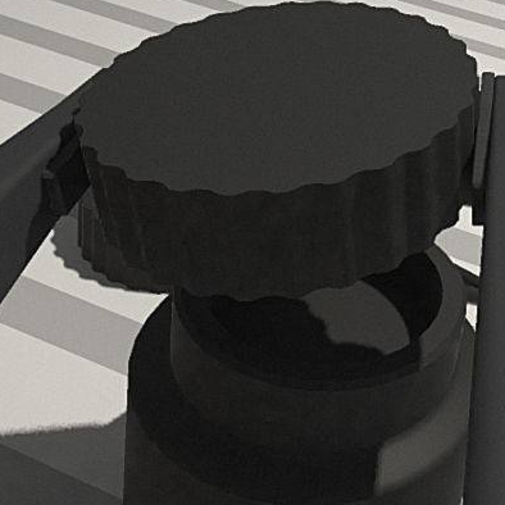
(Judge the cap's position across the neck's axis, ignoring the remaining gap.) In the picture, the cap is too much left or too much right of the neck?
Too much left
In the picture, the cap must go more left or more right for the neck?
More right
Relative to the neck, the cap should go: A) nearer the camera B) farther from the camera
B
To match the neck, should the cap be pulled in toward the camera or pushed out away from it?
Pushed out
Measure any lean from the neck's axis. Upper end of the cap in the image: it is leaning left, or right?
left
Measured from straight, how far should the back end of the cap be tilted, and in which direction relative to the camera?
4.3°, away from the camera
